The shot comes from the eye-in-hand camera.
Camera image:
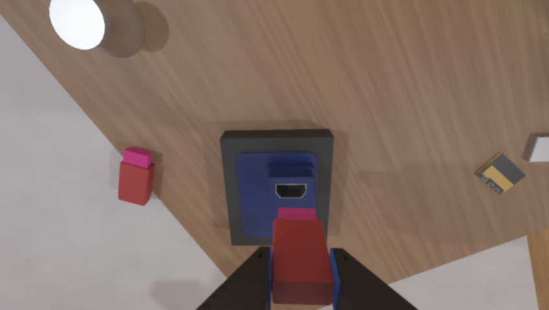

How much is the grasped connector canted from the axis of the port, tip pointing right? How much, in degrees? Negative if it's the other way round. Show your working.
Tip at [296, 215]
30 mm back along its center line: [299, 257]
If it were straight, that would be at [299, 257]
The difference has a component of 0.0 px left
At about 2.34 px/mm, that's 0.0 / 2.34 = 0.0 mm
Its rear end leans asin(0.0 / 30) = 0° that way
Answer: 0
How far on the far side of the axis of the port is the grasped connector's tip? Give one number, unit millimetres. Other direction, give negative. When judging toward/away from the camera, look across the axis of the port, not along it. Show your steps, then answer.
Tip at [296, 215], port at [290, 191]
Gap along the axis ≈ 36.4 mm
Pushed straight in, it lands at [293, 182]
Its miss has a component of 8.5 px towards the camera
Scale that way ≈ 1.29 px/mm
Offset = 8.5 / 1.29 = 6.6 mm
Answer: -6.6
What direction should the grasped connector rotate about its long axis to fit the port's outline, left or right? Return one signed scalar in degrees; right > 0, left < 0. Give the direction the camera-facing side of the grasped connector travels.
-2
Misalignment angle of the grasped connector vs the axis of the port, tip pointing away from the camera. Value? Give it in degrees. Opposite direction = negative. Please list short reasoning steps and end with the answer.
If it were straight, the grasped connector would be seen about 36° from end-on
It's seen about 36° from end-on
Its rear end leans 36 - 36 = 0°
Answer: 0
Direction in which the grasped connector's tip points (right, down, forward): [0.03, -0.38, 0.92]
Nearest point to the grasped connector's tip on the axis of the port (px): [292, 225]
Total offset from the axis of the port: 6.9 mm
